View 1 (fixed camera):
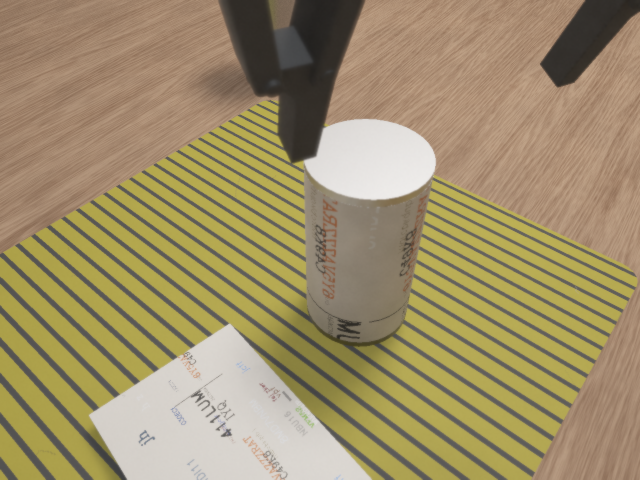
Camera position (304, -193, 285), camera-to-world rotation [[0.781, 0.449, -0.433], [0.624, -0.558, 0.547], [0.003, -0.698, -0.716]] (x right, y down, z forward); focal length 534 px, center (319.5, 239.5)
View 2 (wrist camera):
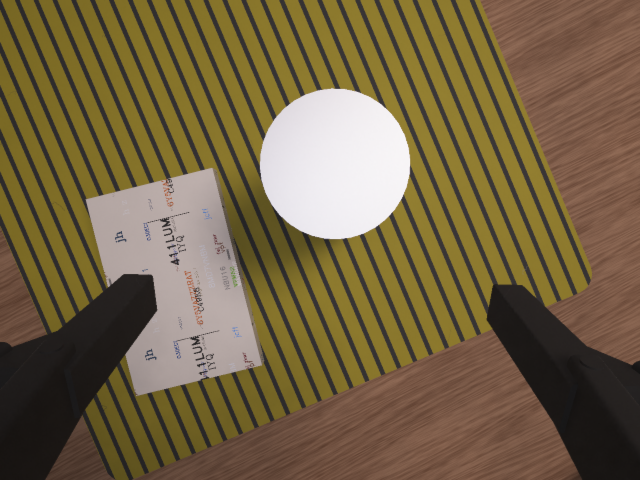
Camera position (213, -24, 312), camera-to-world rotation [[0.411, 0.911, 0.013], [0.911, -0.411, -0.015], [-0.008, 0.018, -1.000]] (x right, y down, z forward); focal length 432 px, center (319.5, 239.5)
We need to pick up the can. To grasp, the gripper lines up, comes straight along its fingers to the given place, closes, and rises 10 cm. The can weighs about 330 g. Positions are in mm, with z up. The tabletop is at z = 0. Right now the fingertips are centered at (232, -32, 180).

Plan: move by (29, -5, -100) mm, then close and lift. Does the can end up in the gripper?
No.

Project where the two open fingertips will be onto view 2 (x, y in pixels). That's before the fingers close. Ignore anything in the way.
(240, 319) and (431, 324)

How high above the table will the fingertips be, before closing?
80 mm

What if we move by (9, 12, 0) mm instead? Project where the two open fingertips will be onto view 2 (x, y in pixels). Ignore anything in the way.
(202, 303) and (536, 312)

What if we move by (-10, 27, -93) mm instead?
(263, 228) and (460, 234)
